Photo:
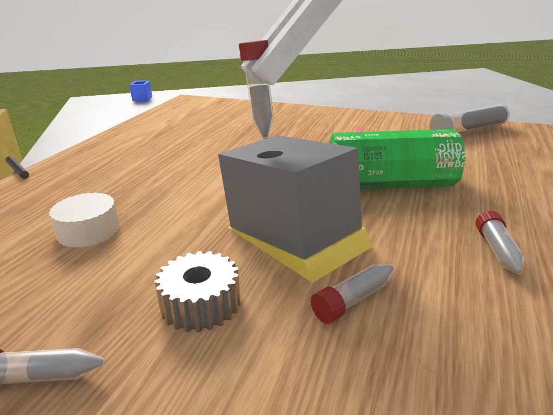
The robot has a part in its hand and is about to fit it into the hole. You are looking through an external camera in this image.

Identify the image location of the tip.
(265, 138)

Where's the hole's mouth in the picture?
(269, 154)

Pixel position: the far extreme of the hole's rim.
(269, 151)

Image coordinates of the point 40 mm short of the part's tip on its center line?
(255, 60)

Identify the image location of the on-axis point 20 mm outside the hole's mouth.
(265, 118)

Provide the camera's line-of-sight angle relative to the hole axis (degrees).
75°

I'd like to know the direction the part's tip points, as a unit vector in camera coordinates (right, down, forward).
[0.11, 0.92, 0.38]

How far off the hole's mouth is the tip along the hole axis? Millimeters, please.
9.5 mm

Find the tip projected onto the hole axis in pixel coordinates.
(267, 137)

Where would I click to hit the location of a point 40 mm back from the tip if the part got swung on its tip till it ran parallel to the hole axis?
(255, 60)

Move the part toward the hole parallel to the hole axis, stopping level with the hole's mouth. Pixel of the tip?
(267, 155)

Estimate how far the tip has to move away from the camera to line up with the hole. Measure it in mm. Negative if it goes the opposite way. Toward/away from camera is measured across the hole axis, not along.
+0.6

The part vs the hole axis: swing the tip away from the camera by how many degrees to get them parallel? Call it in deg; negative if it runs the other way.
0

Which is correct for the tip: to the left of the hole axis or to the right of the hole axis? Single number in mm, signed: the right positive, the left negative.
-1.3

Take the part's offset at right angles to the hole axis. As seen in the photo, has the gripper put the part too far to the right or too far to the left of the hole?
It has put it too far to the left.
